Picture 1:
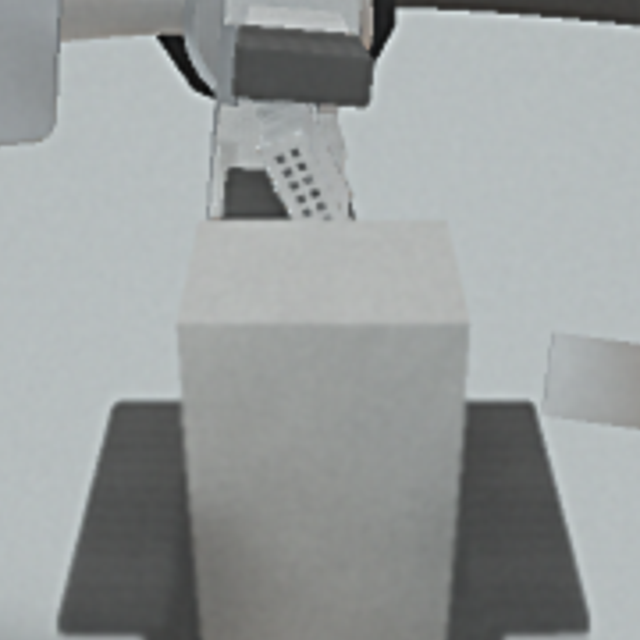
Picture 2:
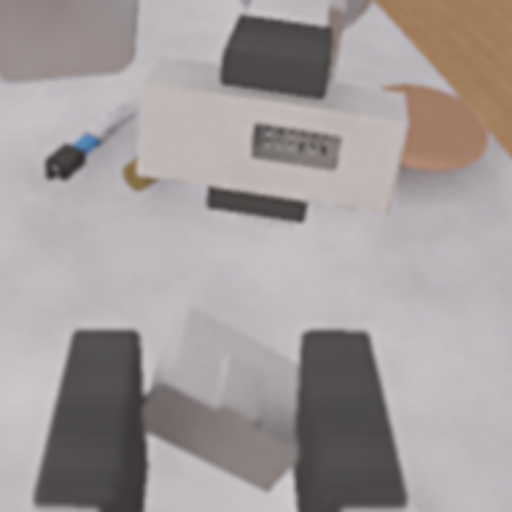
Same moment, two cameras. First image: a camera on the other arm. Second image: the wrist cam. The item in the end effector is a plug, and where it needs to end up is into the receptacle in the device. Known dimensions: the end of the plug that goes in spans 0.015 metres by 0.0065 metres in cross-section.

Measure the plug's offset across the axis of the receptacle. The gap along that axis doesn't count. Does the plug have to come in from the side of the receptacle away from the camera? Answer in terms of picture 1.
No

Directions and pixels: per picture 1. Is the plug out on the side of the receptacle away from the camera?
No

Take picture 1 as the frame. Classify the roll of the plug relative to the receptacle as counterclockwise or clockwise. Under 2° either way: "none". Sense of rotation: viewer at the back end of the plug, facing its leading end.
Clockwise

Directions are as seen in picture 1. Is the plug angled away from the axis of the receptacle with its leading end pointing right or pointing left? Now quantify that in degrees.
0°

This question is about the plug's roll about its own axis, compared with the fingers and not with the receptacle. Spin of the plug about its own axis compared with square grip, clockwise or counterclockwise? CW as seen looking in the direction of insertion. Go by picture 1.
Clockwise

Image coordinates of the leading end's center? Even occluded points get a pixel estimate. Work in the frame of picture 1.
(304, 189)

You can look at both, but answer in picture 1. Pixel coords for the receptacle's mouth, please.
(307, 517)

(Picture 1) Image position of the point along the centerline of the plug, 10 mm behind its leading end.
(305, 162)

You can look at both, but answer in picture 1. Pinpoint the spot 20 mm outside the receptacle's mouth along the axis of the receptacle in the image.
(309, 391)

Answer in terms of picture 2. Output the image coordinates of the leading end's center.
(232, 353)

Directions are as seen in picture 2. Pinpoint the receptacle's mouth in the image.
(295, 147)

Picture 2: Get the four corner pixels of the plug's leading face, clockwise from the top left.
(188, 302), (303, 364), (273, 400), (161, 341)

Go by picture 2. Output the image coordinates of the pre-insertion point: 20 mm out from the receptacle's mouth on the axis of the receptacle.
(287, 198)

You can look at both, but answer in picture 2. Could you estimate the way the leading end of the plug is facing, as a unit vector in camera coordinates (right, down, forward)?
[0.12, -0.59, 0.80]

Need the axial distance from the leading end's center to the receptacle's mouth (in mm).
63 mm

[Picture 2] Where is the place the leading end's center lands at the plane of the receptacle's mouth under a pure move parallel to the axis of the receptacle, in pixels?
(277, 139)

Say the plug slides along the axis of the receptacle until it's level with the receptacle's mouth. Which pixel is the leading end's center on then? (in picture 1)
(295, 485)
